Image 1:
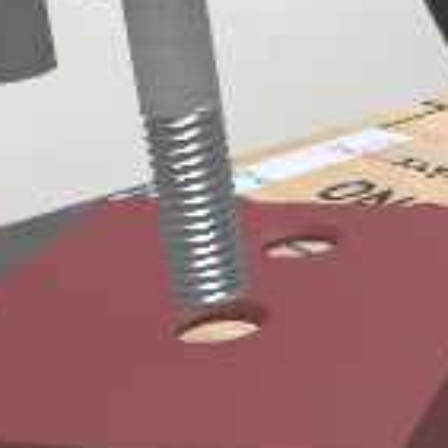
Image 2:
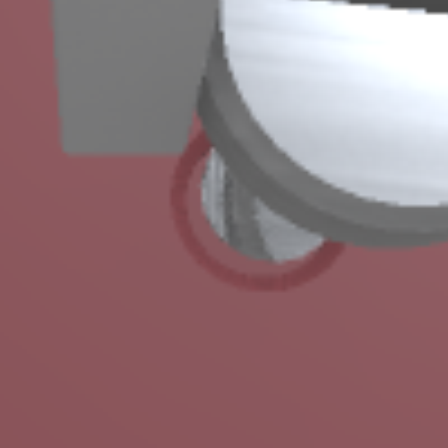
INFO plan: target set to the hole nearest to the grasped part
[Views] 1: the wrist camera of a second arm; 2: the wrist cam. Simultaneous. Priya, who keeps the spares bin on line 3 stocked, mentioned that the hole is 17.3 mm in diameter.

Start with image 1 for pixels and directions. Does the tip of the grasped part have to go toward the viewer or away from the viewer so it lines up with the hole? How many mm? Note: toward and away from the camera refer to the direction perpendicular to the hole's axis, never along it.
0.1 mm away
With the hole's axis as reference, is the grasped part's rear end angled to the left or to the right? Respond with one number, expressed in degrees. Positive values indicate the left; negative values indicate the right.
+1
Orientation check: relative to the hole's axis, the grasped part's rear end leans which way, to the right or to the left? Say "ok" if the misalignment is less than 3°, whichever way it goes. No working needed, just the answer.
ok
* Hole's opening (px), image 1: (217, 320)
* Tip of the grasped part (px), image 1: (211, 293)
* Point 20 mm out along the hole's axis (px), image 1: (203, 227)
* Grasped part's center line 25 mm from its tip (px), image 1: (192, 175)
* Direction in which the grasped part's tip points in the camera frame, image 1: [0.08, 0.91, 0.41]
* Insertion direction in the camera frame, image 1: [0.06, 0.91, 0.41]
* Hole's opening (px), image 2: (263, 199)
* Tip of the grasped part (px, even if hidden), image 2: (269, 192)
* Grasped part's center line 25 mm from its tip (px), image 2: (303, 151)
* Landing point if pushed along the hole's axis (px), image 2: (261, 201)
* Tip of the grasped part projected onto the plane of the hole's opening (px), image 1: (215, 320)
